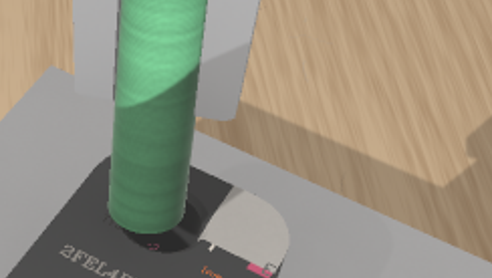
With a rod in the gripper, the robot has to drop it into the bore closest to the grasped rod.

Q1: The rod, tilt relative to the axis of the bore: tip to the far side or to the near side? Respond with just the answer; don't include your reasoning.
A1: near side
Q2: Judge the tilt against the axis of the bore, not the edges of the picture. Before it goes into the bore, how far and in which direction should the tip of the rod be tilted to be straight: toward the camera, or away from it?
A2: 6° away from the camera
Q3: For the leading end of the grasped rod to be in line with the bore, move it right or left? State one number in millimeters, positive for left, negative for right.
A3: -3
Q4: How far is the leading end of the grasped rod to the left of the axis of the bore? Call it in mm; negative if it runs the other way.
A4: +3
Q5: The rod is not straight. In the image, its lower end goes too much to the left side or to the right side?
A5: right
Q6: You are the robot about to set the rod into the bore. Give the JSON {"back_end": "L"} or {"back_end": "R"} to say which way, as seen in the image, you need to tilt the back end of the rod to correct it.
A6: {"back_end": "R"}
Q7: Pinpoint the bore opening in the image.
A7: [163, 217]
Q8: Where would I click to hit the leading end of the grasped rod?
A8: [146, 207]
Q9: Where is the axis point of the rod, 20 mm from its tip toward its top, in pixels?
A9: [154, 120]
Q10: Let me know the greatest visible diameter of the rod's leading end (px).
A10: 76
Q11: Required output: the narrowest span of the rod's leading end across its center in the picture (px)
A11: 51
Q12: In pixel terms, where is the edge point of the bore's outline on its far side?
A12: [169, 189]
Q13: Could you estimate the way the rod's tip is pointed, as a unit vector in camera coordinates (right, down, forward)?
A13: [0.05, 0.73, 0.68]
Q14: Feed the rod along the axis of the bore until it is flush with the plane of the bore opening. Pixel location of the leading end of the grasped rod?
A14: [144, 217]
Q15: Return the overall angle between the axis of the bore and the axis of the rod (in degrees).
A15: 7
